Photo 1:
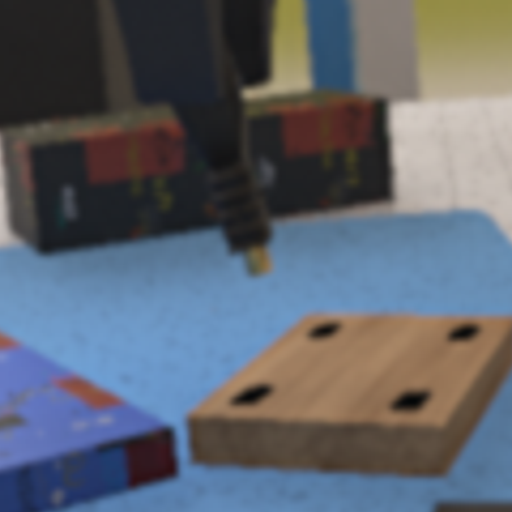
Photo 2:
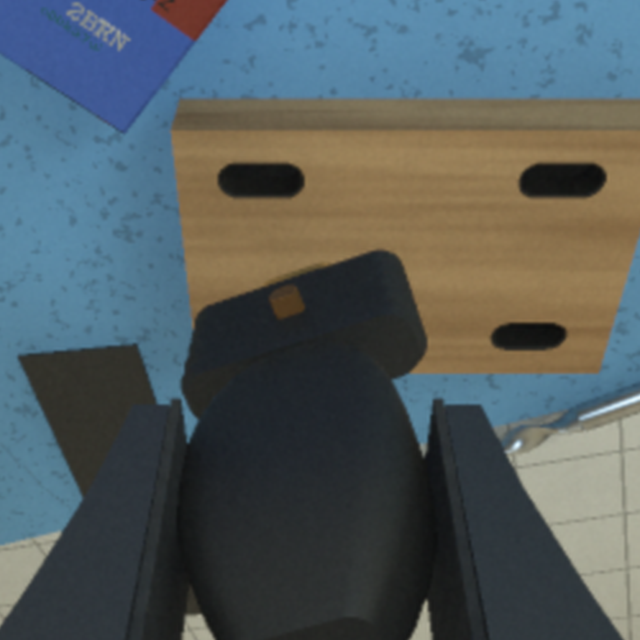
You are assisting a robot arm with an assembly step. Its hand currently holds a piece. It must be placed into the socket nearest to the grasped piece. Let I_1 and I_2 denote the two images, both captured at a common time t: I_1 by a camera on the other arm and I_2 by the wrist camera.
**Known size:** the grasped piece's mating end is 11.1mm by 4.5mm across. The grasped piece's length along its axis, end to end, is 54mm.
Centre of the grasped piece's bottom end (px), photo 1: (261, 272)
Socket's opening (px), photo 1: (252, 395)
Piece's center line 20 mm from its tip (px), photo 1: (229, 169)
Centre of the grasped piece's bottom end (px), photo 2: (300, 285)
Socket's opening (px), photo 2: (261, 180)
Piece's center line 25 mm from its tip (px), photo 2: (304, 400)
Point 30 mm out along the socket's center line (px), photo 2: (248, 319)
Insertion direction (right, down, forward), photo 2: [0.00, -0.58, 0.82]
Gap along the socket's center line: 22.1 mm
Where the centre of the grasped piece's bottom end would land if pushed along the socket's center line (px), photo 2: (301, 190)
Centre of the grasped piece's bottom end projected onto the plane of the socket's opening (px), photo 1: (270, 385)
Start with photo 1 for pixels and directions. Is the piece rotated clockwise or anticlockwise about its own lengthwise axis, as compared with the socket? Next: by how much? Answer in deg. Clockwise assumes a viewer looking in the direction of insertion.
19.3° anticlockwise
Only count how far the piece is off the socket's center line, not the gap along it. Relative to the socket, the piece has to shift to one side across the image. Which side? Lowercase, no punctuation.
left
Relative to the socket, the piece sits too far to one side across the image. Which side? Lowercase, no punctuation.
right
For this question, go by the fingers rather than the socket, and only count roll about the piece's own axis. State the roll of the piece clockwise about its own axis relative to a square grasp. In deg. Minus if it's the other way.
-19.5
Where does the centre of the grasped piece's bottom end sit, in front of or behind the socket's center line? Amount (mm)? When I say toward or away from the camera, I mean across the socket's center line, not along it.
4.9 mm behind
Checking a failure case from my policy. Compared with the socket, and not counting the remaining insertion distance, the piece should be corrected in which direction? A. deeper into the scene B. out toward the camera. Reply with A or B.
B
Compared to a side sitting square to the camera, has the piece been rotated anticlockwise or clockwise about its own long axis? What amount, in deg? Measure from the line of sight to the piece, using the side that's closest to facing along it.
Can't tell exactly from this view: probably between 12.0° clockwise and 22.0° anticlockwise. I'd look again from closer, or from another side.
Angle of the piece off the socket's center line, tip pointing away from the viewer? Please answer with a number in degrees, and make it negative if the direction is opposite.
-6.3
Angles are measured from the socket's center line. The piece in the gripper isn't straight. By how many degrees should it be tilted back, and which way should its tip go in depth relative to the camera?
6.3°, tip away from the camera
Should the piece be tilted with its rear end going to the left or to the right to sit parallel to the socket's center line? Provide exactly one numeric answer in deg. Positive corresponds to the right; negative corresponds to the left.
12.1
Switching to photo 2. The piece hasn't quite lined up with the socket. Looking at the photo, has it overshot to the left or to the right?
It has overshot to the right.
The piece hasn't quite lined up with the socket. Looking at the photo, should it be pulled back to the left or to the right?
It should be pulled back to the left.
